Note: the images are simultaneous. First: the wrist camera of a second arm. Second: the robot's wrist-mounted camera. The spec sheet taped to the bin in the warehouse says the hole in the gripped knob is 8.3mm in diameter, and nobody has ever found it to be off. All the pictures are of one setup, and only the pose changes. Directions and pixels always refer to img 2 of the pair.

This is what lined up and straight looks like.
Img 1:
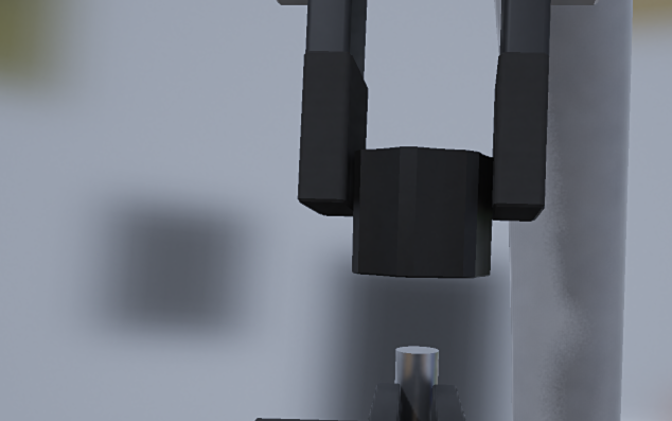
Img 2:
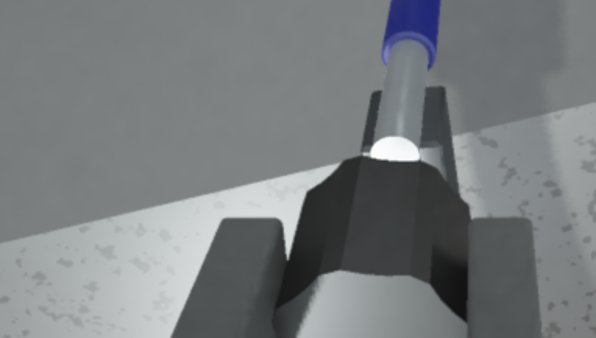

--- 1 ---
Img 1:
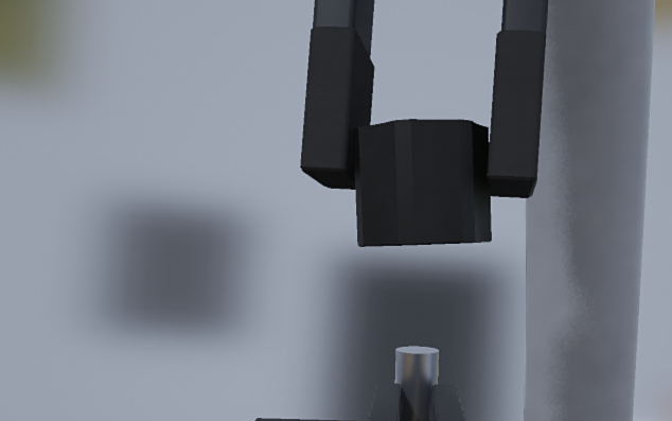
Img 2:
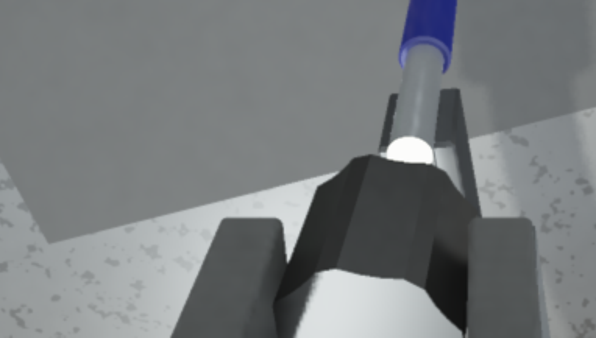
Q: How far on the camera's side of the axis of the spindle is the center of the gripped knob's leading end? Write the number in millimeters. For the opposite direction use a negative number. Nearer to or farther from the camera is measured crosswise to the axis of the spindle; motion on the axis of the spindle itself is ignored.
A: 5

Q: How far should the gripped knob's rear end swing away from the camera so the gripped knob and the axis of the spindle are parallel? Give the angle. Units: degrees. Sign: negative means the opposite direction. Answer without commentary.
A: -1
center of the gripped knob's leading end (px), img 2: (395, 217)
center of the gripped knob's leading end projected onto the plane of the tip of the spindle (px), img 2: (409, 134)

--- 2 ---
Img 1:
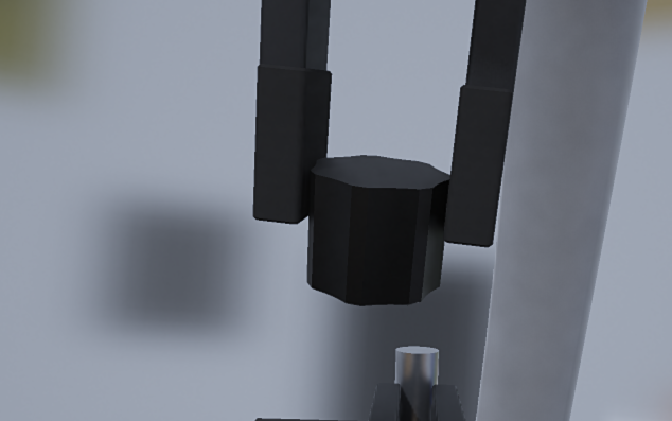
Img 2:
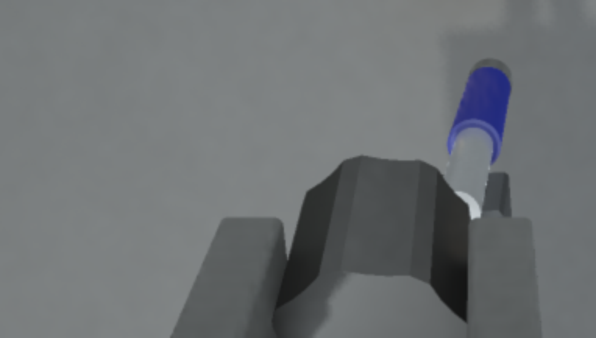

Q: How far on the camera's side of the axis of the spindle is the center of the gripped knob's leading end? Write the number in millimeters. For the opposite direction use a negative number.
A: 2

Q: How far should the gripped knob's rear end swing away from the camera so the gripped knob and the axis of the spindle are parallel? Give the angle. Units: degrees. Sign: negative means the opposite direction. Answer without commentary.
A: -16
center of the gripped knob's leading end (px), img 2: (386, 217)
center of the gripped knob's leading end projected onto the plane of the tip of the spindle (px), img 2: (401, 182)
